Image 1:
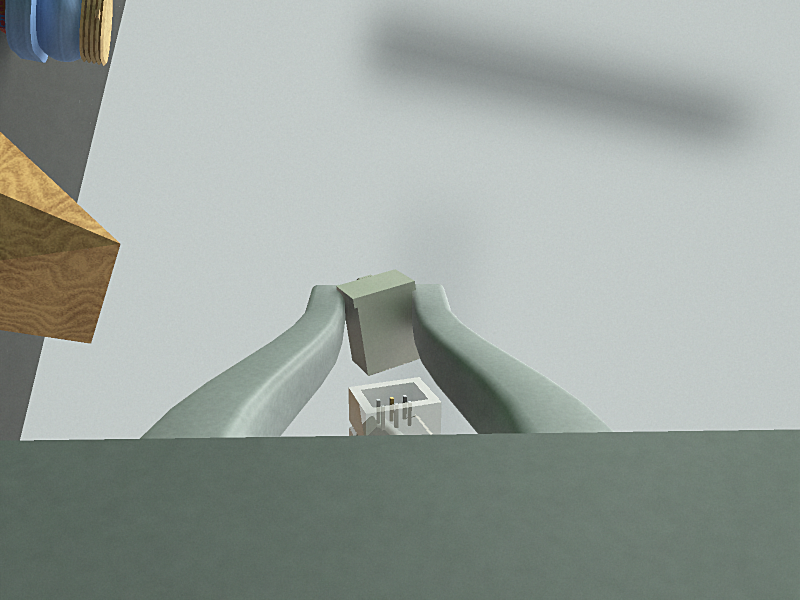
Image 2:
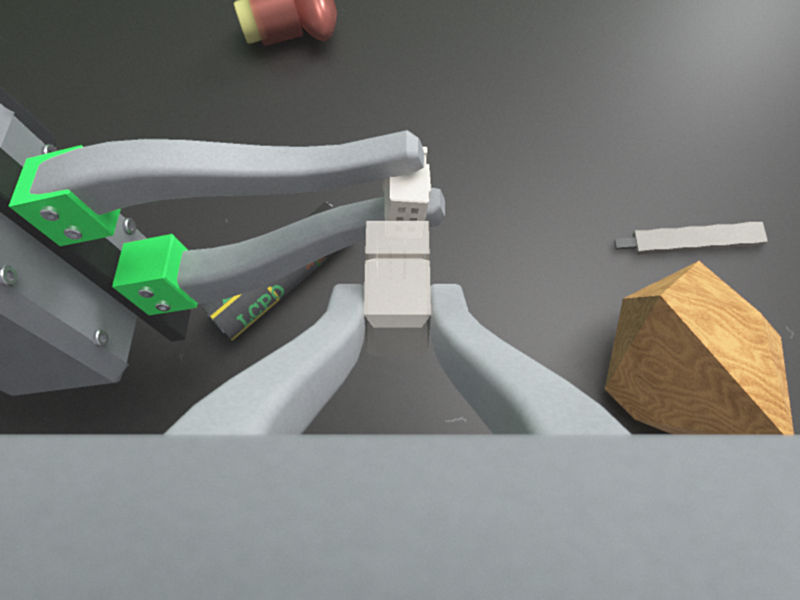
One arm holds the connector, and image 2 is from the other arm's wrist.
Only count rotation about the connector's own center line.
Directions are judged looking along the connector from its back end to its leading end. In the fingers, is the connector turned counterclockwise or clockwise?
counterclockwise
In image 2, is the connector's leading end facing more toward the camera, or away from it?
toward
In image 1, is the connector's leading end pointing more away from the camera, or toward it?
away
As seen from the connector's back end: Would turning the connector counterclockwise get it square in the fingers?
no
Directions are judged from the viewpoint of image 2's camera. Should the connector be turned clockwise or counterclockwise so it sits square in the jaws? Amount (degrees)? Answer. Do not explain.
24.4 degrees counterclockwise
